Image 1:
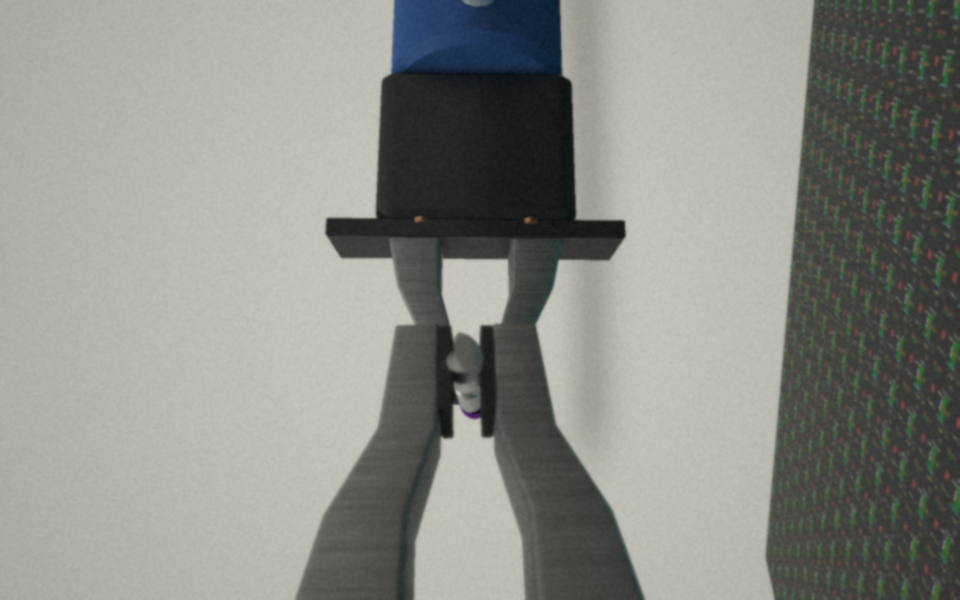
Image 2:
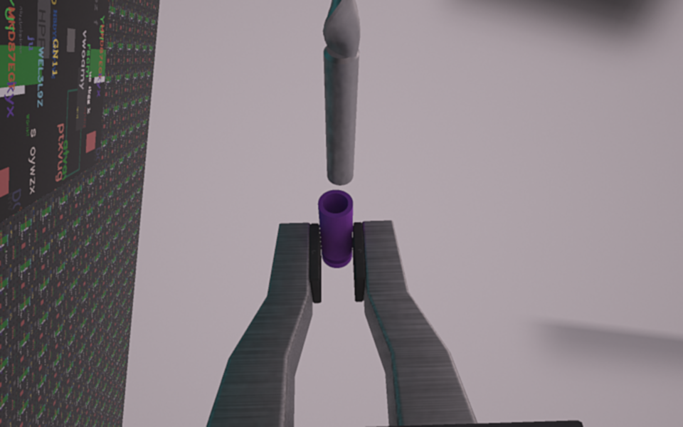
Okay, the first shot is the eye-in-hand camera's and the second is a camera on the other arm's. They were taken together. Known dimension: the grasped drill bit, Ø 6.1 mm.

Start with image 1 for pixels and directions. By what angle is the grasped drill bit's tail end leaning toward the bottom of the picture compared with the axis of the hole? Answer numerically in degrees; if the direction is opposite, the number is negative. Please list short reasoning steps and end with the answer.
Leading end at (470, 401)
50 mm back along its center line: (467, 375)
If it were straight, that would be at (470, 391)
The difference has a component of 15.7 px toward the top of the picture
At about 5.14 px/mm, that's 15.7 / 5.14 = 3.1 mm
Its tail end leans asin(3.1 / 50) = 4° that way, so its leading end points toward the bottom of the picture
Answer: -4
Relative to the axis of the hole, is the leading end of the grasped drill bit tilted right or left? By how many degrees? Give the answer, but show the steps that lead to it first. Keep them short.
Leading end at (470, 401)
50 mm back along its center line: (467, 375)
If it were straight, that would be at (470, 391)
The difference has a component of 3.4 px left
At about 5.11 px/mm, that's 3.4 / 5.11 = 0.7 mm
Its tail end leans asin(0.7 / 50) = 1° that way, so its leading end points right
Answer: 1 deg right
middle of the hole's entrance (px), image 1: (474, 402)
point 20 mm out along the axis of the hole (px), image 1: (475, 399)
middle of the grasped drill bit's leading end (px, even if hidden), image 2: (340, 176)
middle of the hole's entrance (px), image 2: (335, 203)
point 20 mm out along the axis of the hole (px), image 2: (333, 145)
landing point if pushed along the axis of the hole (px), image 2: (340, 203)
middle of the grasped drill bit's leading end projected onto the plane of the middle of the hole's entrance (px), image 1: (470, 402)
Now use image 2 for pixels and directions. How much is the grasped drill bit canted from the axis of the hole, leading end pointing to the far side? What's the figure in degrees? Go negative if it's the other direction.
3
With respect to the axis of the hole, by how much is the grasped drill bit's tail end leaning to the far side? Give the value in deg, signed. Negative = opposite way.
-3
